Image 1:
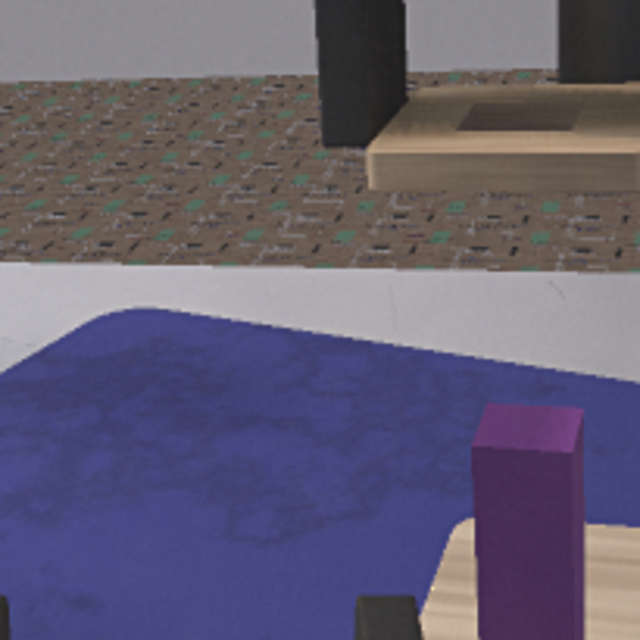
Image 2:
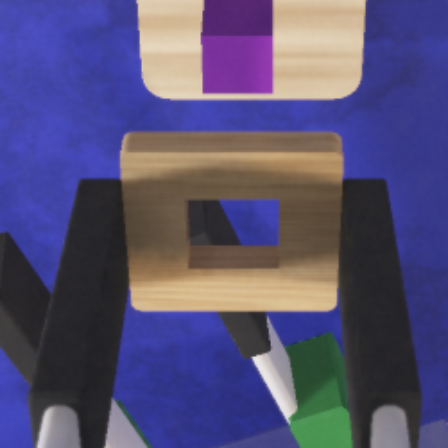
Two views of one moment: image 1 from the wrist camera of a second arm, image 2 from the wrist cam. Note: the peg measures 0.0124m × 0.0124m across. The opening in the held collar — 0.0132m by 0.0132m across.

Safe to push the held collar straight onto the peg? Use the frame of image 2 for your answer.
Yes. It's lined up and straight, so slide it straight on.
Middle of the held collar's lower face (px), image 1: (522, 154)
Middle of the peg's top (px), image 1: (528, 426)
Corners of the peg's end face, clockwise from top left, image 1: (487, 403), (583, 408), (572, 452), (471, 445)
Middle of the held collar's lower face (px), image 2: (233, 212)
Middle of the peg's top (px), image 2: (237, 65)
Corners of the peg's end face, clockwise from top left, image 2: (200, 35), (273, 35), (273, 94), (202, 94)
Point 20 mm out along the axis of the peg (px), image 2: (235, 139)
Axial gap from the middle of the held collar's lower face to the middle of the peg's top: 36.1 mm
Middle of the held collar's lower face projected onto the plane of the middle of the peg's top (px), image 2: (237, 67)
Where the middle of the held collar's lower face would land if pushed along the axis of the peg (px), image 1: (528, 428)

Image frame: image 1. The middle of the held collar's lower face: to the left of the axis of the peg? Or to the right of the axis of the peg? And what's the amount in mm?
0.0 mm
